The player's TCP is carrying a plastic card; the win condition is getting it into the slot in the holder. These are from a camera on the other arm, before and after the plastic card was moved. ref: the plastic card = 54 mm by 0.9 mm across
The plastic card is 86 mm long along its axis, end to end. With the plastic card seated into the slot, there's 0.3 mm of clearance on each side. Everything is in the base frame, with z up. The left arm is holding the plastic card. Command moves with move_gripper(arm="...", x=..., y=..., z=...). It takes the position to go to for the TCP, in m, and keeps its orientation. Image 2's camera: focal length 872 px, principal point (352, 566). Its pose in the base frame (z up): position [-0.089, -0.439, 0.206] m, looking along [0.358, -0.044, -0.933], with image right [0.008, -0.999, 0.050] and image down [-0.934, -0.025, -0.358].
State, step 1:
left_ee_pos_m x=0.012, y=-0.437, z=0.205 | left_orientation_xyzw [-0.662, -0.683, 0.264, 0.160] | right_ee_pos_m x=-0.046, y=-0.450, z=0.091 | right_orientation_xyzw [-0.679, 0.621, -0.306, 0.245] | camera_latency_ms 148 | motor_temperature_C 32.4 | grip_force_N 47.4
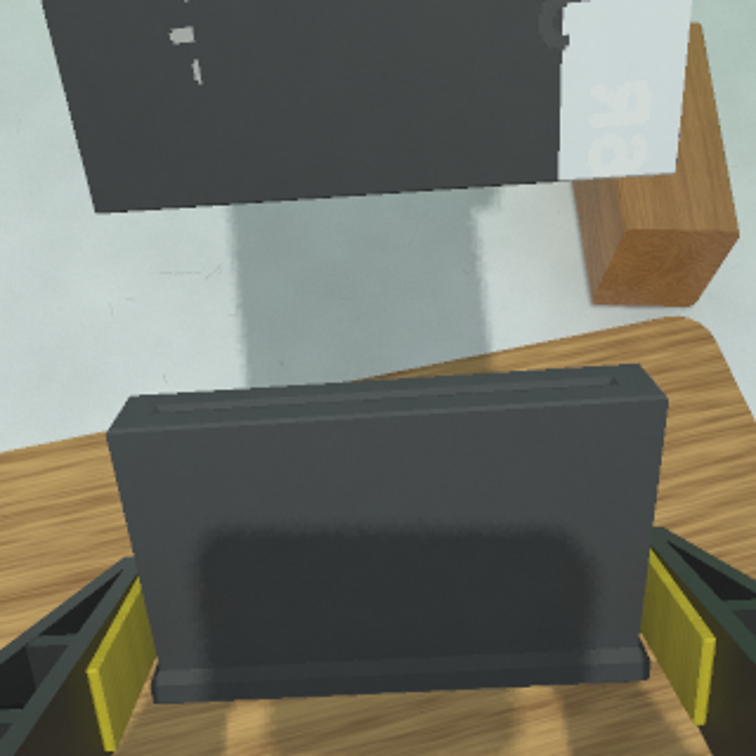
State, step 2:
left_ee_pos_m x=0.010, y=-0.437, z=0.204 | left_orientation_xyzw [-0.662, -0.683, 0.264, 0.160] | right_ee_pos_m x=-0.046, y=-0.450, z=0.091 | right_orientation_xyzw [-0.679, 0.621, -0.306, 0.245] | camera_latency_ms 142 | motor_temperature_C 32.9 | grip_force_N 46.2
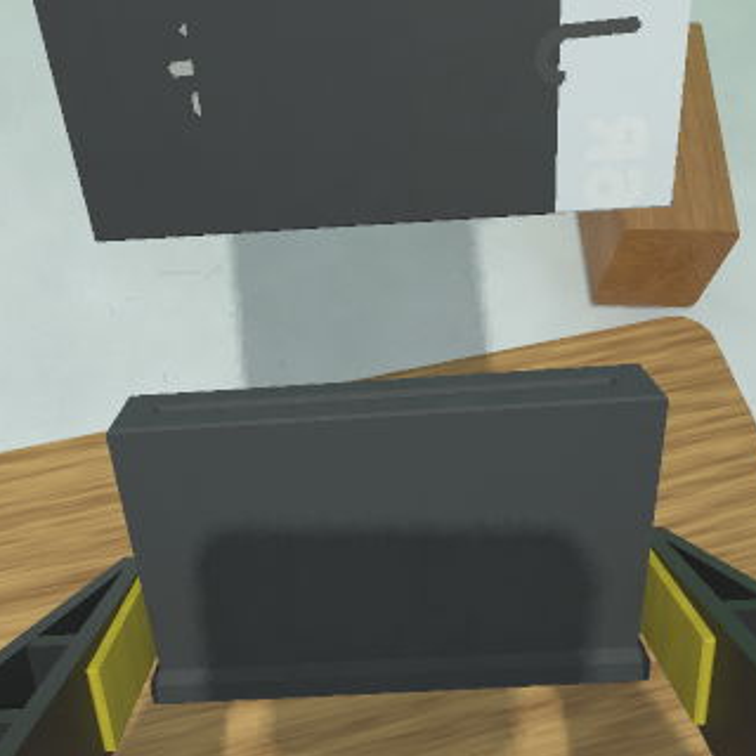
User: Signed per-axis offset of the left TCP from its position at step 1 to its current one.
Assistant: x=-0.002, y=0.000, z=-0.001
